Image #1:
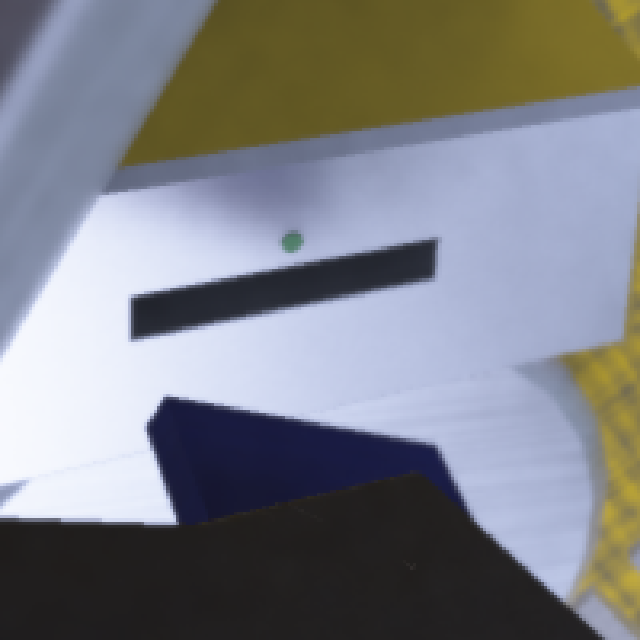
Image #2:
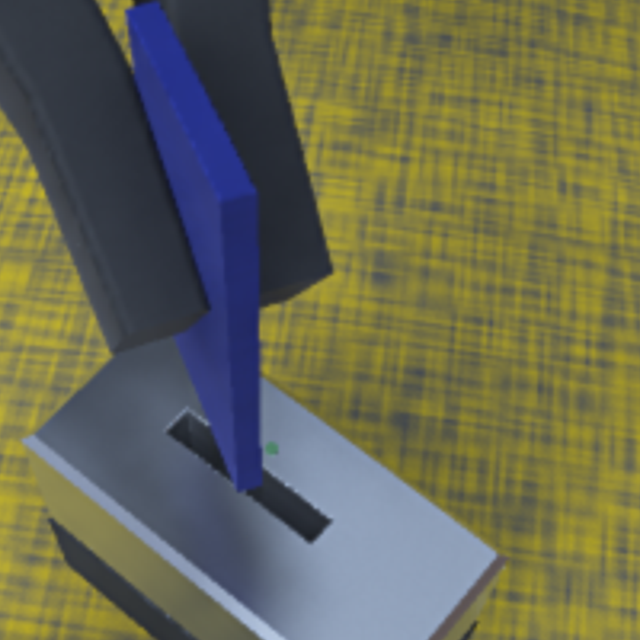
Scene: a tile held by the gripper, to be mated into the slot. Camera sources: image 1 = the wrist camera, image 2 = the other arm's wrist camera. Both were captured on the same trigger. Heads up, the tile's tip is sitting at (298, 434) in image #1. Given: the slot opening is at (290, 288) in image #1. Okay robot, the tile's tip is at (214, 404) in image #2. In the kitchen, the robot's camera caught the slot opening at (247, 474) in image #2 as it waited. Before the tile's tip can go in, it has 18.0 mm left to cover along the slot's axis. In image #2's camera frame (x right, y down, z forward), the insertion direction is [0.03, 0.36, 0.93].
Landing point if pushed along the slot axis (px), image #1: (244, 310)
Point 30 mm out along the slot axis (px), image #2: (245, 367)
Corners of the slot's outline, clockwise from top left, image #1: (131, 297), (437, 239), (434, 279), (132, 340)
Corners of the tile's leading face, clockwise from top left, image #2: (170, 330), (193, 322), (262, 485), (237, 494)
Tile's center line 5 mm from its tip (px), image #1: (314, 473)

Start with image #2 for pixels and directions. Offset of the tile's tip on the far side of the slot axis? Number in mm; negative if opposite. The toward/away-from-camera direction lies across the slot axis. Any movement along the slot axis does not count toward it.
1.7

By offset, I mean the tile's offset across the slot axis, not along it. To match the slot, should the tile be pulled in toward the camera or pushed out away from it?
Pulled in
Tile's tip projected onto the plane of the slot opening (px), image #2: (218, 465)

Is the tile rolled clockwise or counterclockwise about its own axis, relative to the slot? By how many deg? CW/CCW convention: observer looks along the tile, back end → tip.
29° clockwise

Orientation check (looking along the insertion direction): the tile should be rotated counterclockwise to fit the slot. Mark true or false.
True
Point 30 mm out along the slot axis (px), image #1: (390, 500)

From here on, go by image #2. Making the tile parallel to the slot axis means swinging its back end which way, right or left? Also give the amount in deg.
1° right
